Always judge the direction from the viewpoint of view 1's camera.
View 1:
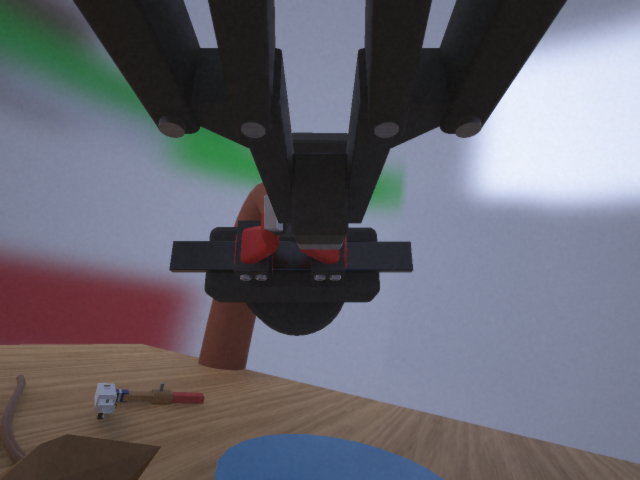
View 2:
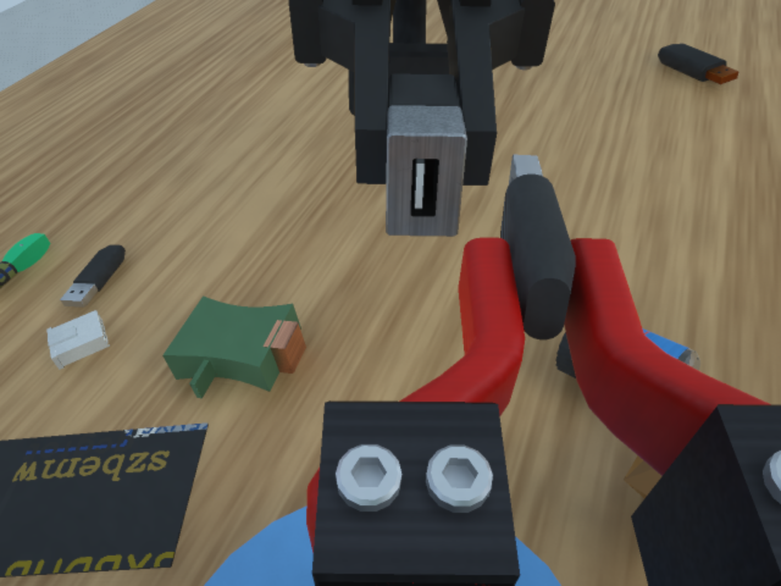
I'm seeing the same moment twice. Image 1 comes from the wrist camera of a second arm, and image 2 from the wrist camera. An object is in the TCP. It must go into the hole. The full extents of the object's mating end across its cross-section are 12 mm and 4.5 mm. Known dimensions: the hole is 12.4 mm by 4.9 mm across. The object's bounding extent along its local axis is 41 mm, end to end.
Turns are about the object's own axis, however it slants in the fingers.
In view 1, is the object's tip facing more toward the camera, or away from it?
toward
